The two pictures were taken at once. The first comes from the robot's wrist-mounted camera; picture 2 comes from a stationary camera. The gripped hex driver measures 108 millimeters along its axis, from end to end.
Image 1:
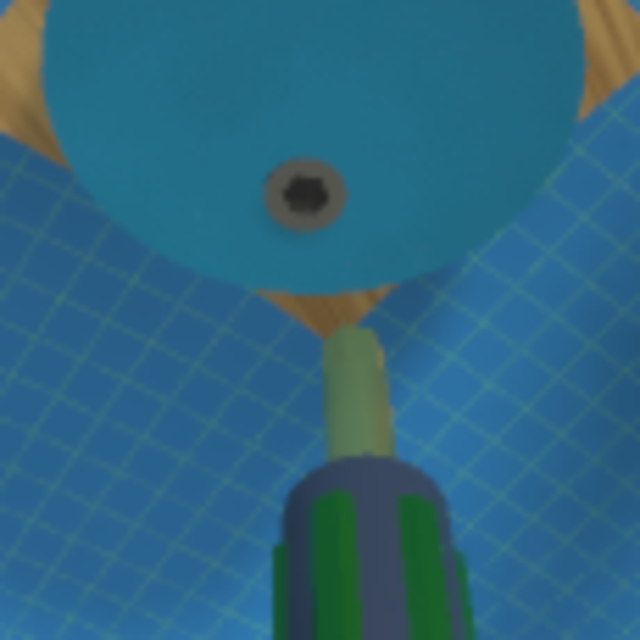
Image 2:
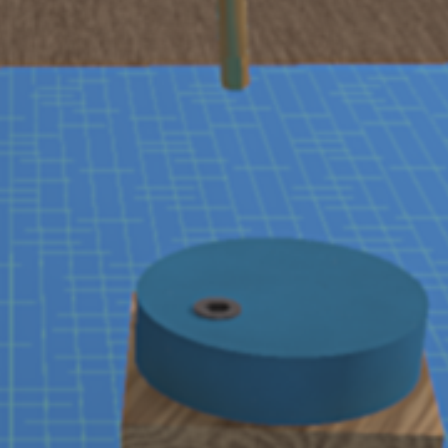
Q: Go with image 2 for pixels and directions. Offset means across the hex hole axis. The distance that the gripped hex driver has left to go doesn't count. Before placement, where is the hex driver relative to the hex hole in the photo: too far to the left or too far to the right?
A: It's too far to the right.
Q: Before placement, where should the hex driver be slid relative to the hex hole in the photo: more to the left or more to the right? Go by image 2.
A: It should be slid more to the left.
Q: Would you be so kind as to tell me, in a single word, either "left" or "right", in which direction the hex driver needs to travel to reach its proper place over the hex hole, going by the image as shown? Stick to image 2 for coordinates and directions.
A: left
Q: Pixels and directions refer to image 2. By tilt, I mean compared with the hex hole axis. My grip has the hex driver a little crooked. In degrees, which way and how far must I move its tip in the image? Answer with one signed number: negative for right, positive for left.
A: 6.2°
